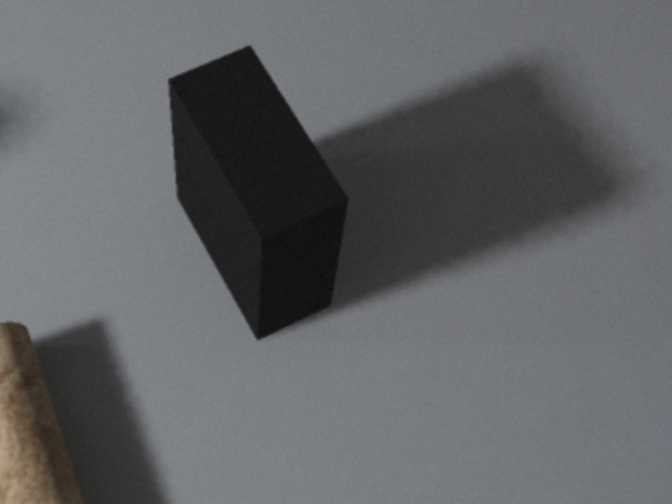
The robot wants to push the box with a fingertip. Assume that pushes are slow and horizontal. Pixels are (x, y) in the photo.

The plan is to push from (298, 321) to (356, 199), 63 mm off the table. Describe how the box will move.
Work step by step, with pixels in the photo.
In the photo, it goes mostly up.
The center of mass is at (254, 198). Projected to the push's height, it's at (254, 178).
The push's line passes right of the center of mass.
Pushing up, right of the center of mass, turns it counterclockwise.
Answer: It slides, and turns counterclockwise by about 40° (seen from above).
